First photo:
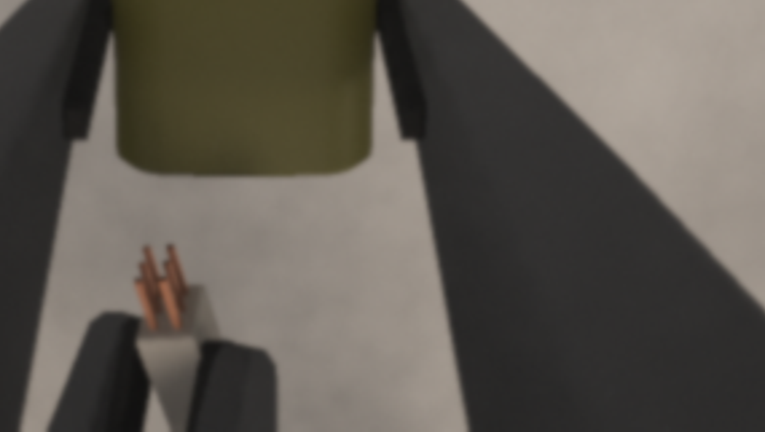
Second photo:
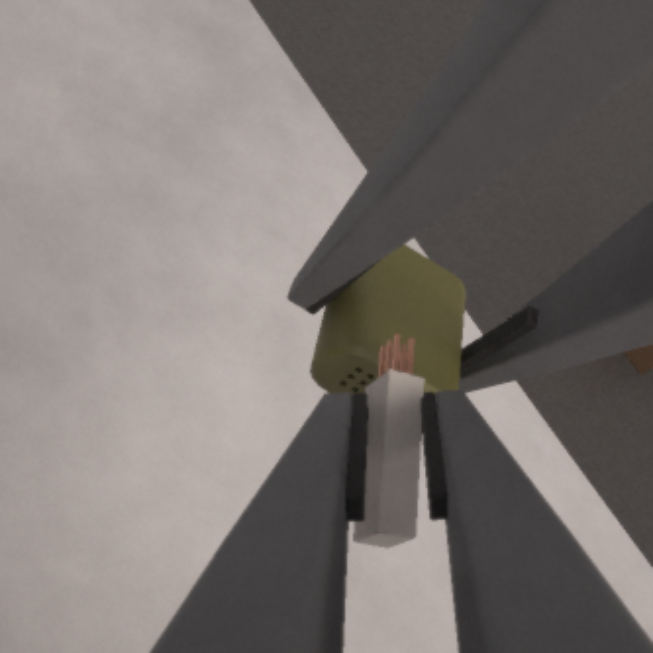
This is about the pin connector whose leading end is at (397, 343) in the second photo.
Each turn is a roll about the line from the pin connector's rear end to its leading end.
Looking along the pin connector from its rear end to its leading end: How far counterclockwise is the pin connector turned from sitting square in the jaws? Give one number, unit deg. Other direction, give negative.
-28
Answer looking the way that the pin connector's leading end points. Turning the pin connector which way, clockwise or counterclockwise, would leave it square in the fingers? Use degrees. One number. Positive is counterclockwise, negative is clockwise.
28
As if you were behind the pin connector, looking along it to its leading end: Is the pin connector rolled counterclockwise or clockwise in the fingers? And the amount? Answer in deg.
28 degrees clockwise
